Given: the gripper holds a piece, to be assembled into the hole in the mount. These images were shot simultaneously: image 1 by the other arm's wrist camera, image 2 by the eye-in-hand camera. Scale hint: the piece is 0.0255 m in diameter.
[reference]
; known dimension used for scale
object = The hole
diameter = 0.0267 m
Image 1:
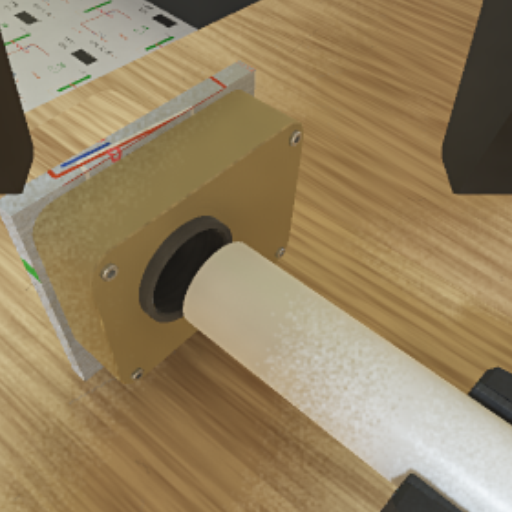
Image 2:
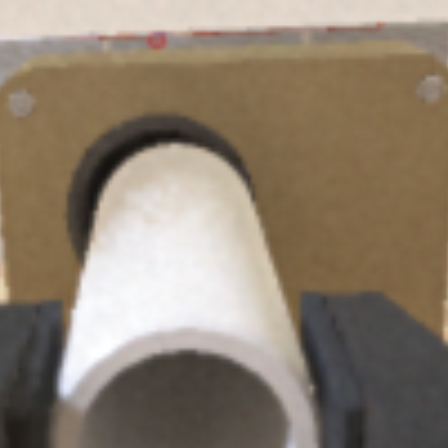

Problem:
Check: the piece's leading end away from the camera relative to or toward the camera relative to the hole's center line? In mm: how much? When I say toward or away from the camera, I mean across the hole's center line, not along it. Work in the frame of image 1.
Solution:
1.1 mm away

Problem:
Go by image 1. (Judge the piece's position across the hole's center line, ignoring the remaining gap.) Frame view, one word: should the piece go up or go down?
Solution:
down

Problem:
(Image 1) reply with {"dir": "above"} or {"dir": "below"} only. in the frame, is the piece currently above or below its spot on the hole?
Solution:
{"dir": "above"}

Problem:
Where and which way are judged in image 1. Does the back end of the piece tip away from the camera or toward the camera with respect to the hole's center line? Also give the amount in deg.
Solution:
0°
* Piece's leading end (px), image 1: (217, 283)
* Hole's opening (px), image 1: (192, 274)
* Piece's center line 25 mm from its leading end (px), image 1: (290, 337)
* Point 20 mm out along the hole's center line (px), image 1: (247, 316)
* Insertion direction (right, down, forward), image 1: [-0.74, -0.56, 0.38]
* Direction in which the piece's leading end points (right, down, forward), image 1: [-0.74, -0.55, 0.38]
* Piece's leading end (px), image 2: (175, 224)
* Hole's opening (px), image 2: (160, 215)
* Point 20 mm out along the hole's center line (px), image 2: (159, 246)
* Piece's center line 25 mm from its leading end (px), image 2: (177, 266)
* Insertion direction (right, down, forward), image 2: [0.02, -0.44, 0.90]
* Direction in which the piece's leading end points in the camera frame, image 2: [0.02, -0.43, 0.90]
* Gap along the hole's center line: 7.1 mm
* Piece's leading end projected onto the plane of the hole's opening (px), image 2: (175, 214)
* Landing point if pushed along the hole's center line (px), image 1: (198, 269)
